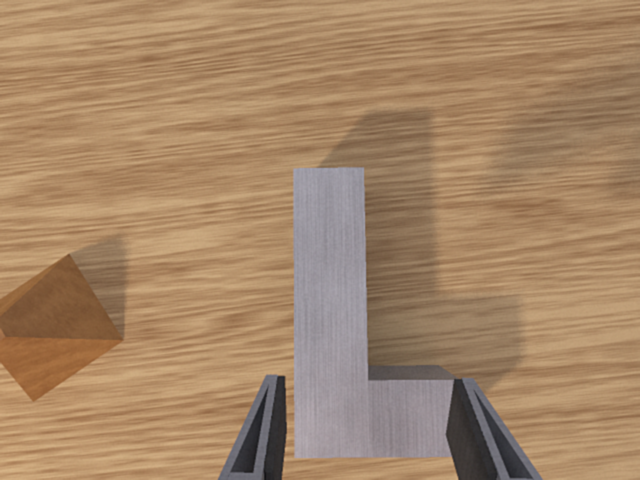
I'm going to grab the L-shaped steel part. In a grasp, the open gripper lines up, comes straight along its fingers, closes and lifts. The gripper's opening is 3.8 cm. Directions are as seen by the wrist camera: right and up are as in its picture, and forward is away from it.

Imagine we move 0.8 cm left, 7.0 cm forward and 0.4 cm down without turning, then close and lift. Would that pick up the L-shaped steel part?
No.

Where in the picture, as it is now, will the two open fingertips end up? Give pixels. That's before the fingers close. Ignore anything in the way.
[279, 349] and [378, 351]

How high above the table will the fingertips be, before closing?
0.8 cm

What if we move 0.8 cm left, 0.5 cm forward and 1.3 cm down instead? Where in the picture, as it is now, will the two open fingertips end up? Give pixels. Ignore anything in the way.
[255, 450] and [410, 454]

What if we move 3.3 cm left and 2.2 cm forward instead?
[174, 375] and [309, 378]

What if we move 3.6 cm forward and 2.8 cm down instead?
[294, 452] and [417, 455]

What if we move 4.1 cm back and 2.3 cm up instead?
[266, 342] and [526, 346]
